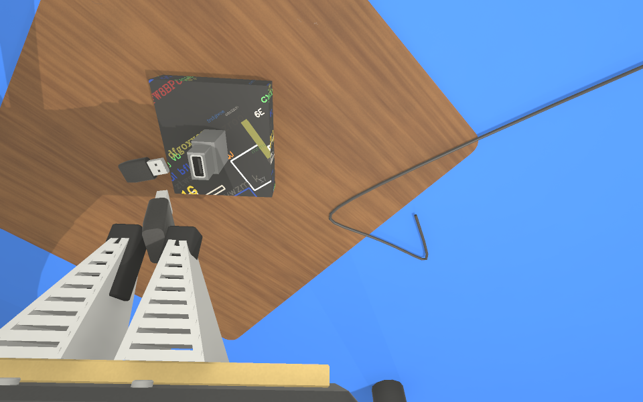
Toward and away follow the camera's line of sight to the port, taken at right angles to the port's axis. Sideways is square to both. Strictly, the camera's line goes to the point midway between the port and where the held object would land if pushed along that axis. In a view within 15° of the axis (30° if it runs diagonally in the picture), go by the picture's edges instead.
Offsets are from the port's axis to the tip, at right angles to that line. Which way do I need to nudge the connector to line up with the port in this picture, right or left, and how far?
Right, 1.0 mm
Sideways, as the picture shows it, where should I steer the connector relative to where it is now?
Further right
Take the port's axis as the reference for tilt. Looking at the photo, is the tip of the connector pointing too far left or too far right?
It's pointing too far left.
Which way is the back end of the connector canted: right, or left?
It's canted right.
